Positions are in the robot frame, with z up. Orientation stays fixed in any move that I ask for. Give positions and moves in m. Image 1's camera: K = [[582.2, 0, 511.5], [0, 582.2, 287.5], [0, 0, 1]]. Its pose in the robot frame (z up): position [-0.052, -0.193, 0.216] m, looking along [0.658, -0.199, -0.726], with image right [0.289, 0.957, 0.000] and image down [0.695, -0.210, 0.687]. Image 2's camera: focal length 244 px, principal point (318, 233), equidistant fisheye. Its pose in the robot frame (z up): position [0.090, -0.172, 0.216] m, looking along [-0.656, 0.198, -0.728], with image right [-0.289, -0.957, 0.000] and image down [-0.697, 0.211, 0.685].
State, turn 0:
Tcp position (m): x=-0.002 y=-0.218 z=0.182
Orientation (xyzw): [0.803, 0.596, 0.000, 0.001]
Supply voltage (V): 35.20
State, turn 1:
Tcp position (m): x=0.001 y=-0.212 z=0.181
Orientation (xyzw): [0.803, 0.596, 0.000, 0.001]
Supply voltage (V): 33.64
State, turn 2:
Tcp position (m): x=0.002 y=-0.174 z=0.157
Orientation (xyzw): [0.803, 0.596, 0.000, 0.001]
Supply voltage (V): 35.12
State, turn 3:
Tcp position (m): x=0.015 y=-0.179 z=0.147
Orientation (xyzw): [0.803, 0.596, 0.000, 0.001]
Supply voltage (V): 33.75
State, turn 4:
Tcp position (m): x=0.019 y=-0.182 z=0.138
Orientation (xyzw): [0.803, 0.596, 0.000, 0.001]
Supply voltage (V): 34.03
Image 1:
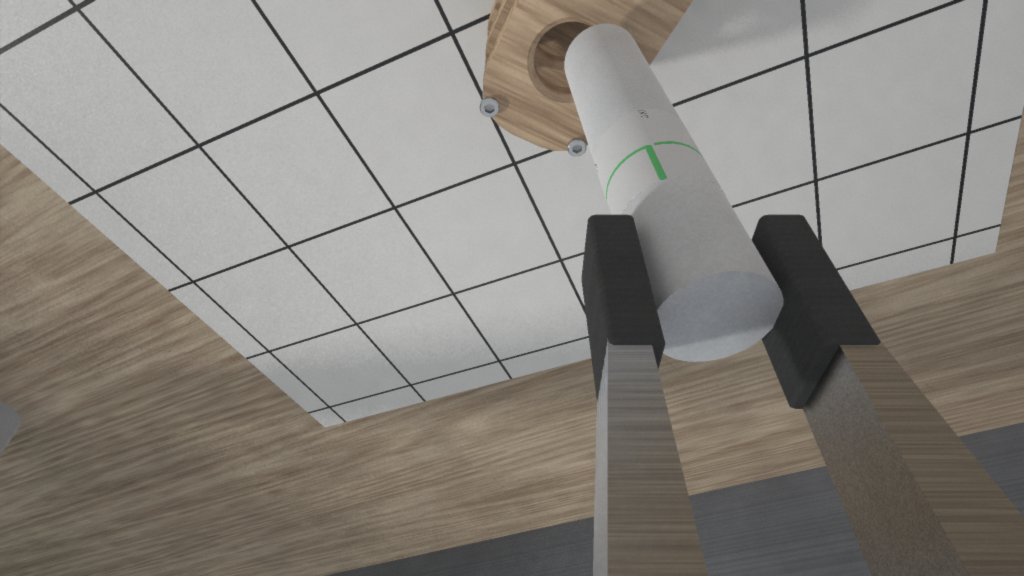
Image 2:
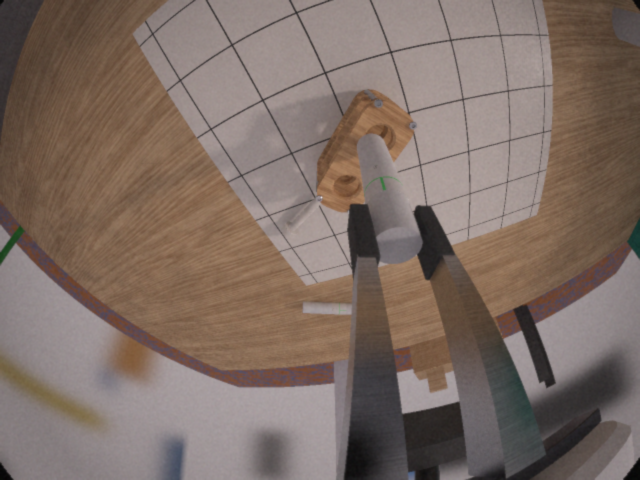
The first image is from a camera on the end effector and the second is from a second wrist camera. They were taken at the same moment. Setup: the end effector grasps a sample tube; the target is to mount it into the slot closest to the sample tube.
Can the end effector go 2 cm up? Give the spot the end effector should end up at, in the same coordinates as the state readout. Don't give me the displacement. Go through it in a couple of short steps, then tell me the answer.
Now at x=0.019 y=-0.182 z=0.138
Move by x=0.000 y=0.000 z=0.020
x: 0.019 + 0.000 = 0.019
y: -0.182 + 0.000 = -0.182
z: 0.138 + 0.020 = 0.158
So: x=0.019 y=-0.182 z=0.158
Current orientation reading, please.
[0.803, 0.596, 0.000, 0.001]
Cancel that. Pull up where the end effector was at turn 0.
x=-0.002 y=-0.218 z=0.182
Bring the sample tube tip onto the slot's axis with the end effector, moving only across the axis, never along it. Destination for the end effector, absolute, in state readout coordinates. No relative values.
x=0.020 y=-0.190 z=0.138
